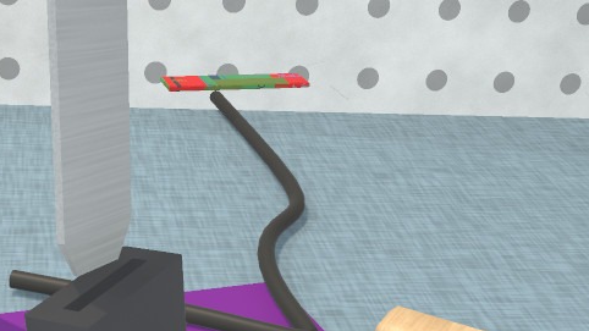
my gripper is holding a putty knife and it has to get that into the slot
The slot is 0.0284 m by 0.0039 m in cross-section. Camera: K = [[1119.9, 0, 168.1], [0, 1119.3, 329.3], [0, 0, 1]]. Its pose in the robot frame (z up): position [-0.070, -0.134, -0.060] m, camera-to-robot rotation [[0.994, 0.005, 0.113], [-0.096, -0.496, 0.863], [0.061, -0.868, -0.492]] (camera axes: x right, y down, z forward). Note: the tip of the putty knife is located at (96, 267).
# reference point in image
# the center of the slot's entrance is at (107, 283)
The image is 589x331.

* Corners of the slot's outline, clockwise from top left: (62, 308), (132, 258), (147, 260), (78, 311)
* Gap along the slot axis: 2.6 mm
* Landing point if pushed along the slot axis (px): (97, 278)

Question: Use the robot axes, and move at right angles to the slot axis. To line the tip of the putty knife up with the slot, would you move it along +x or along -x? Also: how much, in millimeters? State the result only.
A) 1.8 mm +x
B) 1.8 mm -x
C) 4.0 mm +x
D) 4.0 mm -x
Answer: A

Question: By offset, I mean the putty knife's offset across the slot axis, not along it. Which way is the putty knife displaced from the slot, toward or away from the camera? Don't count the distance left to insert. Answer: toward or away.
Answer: away

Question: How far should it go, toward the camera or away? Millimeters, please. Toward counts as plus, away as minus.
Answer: +3.3 mm

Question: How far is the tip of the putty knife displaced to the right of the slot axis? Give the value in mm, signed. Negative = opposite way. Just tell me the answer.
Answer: -1.8

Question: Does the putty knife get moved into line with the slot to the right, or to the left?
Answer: right

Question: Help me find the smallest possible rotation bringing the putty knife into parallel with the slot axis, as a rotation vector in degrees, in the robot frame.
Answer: [7, -4, 1]

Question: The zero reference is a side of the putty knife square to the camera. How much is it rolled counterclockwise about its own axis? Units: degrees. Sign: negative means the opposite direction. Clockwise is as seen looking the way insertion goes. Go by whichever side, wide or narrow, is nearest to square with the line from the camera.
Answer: -33

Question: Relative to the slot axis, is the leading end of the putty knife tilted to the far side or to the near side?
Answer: Near side

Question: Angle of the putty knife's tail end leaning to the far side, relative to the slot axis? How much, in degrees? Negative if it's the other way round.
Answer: 7

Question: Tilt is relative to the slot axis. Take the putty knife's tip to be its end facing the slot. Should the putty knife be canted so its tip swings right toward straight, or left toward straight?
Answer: Right
